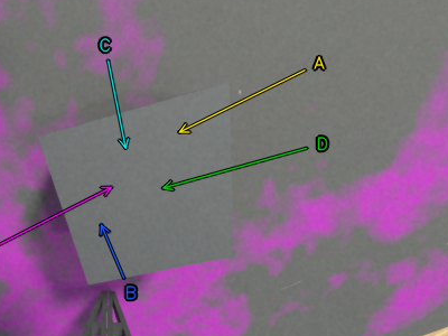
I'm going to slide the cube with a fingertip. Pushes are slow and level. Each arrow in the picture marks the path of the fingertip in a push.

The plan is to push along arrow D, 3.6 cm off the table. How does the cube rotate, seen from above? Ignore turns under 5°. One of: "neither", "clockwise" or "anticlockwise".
neither
